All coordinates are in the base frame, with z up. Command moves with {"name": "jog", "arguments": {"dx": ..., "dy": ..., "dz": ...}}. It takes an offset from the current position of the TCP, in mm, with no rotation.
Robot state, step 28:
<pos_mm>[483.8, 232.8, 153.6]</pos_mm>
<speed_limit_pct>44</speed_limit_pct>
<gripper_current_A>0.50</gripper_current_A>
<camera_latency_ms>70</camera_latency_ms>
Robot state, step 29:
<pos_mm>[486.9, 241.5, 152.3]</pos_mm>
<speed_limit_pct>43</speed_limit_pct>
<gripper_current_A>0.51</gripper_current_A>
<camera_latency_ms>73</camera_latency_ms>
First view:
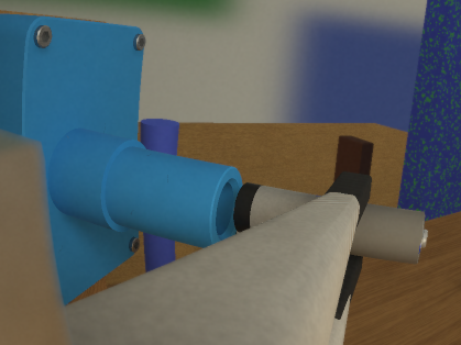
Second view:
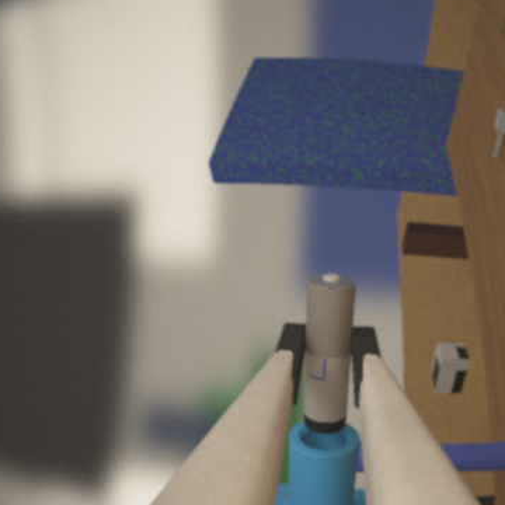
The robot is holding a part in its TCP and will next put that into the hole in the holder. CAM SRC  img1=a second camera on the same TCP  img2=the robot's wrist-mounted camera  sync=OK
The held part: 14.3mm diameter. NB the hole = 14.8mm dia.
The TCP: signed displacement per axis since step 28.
[3.1, 8.7, -1.3]
